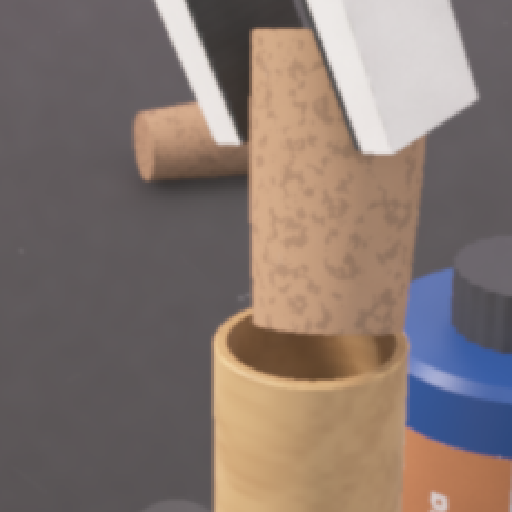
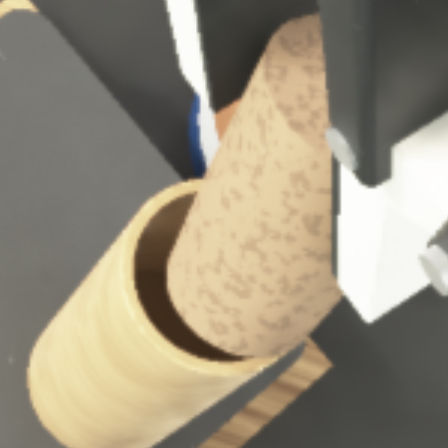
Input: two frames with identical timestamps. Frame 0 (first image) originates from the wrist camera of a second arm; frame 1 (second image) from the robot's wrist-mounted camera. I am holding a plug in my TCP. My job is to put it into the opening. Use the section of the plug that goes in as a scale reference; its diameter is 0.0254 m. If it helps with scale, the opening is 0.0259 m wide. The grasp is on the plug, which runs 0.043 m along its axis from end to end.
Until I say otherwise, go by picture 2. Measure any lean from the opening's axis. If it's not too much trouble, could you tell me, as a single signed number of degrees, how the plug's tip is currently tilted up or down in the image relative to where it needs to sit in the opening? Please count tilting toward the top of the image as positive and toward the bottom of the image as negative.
-20°
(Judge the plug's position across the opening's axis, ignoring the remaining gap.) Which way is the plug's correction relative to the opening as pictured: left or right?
Left
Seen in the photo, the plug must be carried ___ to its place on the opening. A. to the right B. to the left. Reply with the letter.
B
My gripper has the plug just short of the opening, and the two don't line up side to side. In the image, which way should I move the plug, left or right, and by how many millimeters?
Left, 2.0 mm
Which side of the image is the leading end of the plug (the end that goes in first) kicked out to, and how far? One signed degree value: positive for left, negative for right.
4°
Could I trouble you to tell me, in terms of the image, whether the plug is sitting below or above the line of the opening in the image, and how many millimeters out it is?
Below, 3.2 mm
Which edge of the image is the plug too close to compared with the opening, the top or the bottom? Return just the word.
bottom
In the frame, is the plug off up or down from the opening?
down
